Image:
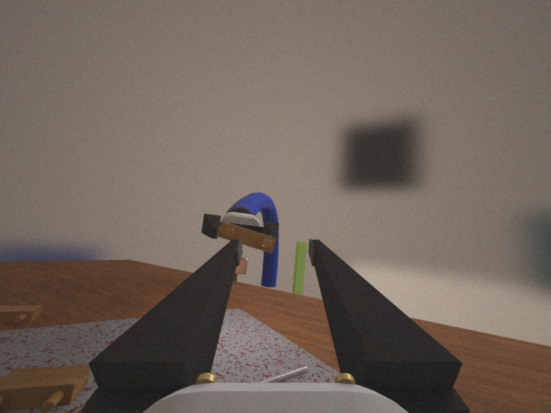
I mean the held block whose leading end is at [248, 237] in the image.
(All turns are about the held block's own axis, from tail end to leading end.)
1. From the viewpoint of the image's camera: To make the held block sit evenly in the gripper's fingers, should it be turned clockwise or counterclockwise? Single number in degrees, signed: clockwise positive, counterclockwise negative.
-11

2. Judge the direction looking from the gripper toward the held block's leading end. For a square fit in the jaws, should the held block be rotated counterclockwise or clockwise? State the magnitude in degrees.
clockwise, 11 degrees

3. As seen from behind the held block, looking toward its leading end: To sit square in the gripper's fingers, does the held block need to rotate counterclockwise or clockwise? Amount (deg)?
clockwise, 11 degrees
